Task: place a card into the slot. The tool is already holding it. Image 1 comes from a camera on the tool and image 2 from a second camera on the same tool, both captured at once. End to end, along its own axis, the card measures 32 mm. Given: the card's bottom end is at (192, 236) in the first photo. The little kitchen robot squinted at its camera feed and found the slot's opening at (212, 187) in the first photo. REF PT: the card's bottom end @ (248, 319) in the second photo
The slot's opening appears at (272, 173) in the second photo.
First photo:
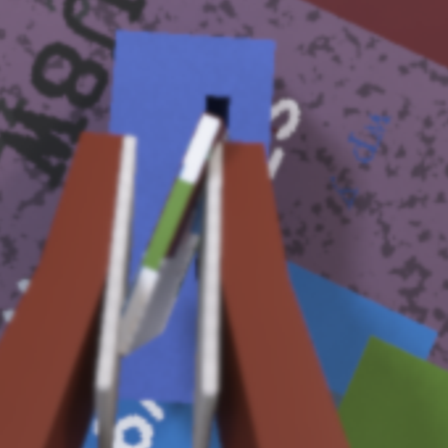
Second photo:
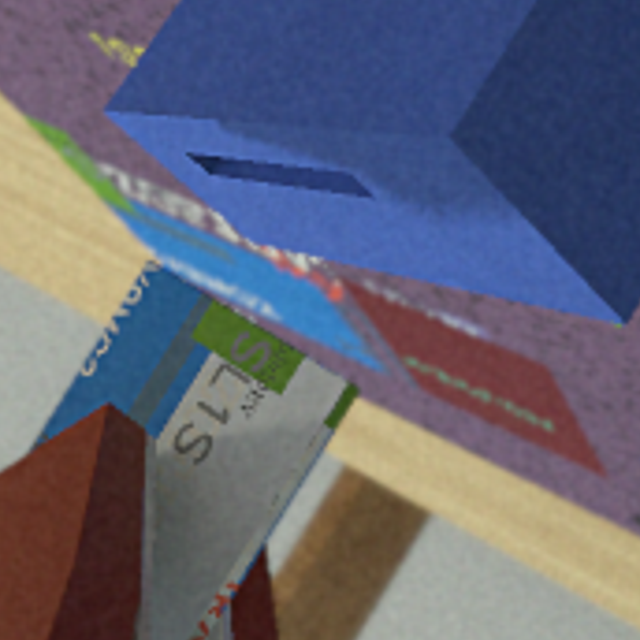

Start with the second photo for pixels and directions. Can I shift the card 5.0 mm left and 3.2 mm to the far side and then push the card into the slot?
Not yet. Tilt the card's back end 10° to the near side, pivoting on its leading end. Roll it 19° counterclockwise, as seen from its back end. Then make that move, and push it straight in.

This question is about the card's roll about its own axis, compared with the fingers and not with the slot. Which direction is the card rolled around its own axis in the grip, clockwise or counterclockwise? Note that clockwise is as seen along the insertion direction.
clockwise
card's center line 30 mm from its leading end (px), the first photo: (166, 232)
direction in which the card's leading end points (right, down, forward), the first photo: [0.07, 0.24, 0.97]
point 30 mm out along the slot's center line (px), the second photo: (75, 469)
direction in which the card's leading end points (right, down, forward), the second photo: [0.53, -0.85, 0.02]
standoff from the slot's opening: 12.4 mm
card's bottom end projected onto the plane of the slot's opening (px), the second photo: (328, 197)
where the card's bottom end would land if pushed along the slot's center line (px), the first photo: (191, 225)
